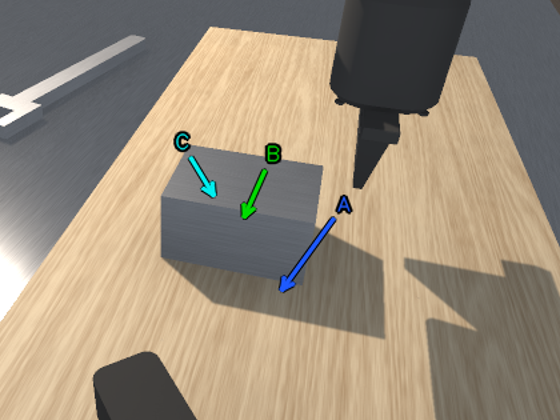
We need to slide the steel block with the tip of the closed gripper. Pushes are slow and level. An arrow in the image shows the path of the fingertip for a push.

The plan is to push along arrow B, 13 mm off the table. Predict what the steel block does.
It slides along with almost no turn.
